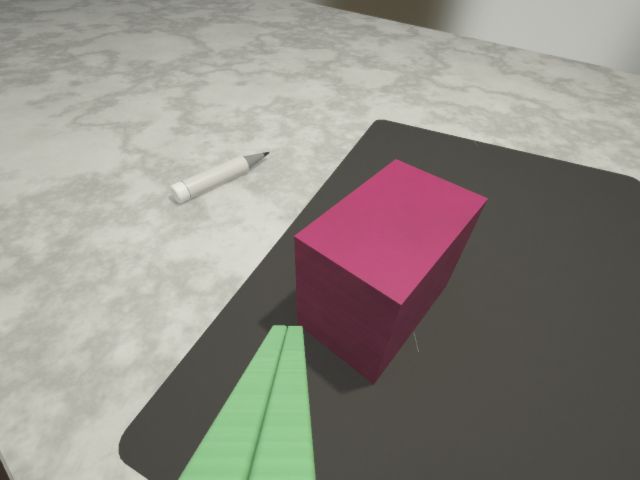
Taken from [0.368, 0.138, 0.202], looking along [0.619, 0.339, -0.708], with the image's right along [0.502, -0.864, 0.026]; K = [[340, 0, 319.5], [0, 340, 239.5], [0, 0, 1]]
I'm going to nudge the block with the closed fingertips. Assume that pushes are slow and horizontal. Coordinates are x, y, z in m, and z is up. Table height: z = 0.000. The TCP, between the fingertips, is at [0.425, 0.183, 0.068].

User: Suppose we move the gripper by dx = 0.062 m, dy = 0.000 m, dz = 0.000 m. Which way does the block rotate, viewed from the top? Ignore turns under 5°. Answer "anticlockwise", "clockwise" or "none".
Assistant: clockwise

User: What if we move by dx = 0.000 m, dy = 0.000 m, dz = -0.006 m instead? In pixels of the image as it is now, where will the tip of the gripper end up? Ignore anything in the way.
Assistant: [287, 348]

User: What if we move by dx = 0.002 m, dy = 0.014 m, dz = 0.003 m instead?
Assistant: [264, 317]

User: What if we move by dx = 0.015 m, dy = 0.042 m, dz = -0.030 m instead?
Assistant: [242, 310]

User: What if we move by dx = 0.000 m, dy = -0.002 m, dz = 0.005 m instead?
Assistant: [290, 336]
